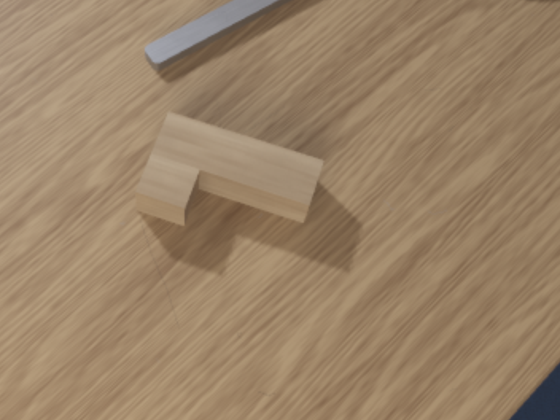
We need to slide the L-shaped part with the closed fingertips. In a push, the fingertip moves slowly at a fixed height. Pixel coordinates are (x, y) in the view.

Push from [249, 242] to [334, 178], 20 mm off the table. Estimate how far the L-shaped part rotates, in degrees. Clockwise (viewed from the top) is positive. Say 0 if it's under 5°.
-26
